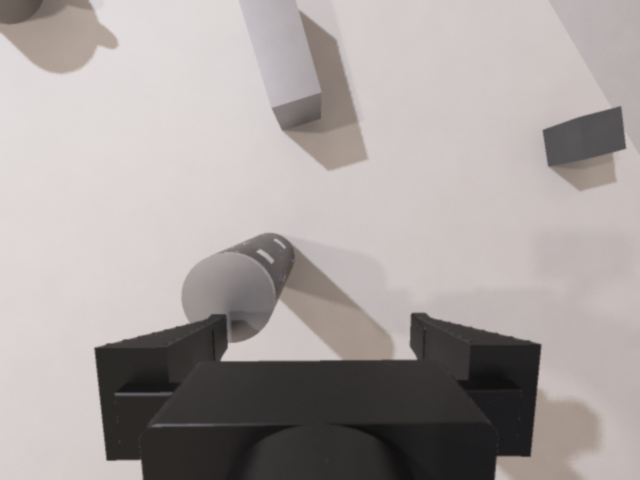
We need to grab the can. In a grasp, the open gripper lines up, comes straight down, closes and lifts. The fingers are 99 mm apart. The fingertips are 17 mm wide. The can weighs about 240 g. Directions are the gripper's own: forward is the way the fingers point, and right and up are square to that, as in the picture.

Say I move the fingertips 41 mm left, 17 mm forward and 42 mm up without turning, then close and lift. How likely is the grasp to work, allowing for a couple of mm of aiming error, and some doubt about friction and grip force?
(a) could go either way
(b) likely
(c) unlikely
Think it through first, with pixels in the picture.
Open fingertips: (164, 250) and (332, 249)
Their height above the table: 126 mm
Way in: clear.
The fingers overlap it by 8 mm from their tips.
They meet a corner or a slope.
That's too steep for friction to hold.
Answer: c

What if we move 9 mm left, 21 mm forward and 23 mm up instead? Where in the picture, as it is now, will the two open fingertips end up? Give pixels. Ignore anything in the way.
(223, 279) and (385, 278)

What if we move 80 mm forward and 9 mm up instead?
(259, 277) and (377, 277)

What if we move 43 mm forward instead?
(248, 303) and (388, 302)

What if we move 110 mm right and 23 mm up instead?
(431, 288) and (615, 287)
